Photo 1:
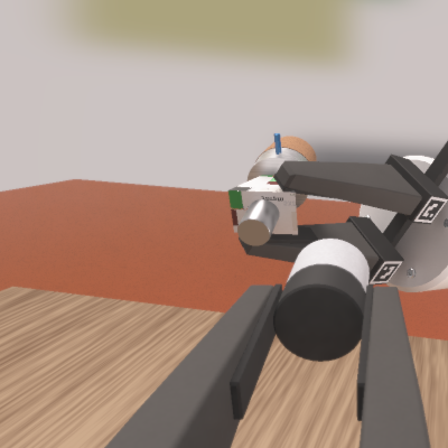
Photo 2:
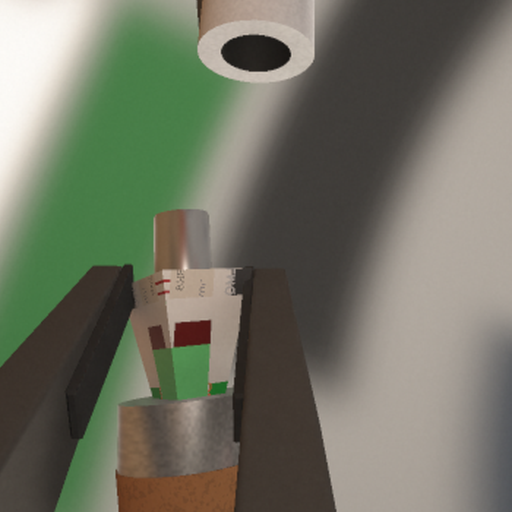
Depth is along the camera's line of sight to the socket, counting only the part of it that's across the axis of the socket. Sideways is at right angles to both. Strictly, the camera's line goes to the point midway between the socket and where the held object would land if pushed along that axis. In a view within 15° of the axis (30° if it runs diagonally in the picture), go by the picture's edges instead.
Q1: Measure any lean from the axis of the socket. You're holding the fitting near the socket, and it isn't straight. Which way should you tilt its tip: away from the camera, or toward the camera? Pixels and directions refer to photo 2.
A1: away

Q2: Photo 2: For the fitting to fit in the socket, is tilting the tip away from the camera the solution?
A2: Yes

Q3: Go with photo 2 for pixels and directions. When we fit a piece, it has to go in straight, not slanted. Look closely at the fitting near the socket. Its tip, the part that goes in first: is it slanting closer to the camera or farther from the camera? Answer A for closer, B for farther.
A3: A

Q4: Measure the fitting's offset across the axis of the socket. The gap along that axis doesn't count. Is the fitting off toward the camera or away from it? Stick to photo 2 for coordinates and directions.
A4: away

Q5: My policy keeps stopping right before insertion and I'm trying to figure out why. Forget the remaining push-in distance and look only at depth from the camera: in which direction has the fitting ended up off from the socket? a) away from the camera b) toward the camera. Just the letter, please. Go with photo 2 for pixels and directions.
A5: a

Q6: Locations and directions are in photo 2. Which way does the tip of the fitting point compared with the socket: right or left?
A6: Left

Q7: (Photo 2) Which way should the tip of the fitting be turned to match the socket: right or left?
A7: Right

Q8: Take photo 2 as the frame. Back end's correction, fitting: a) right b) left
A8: b

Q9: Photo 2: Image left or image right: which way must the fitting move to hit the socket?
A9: Image right
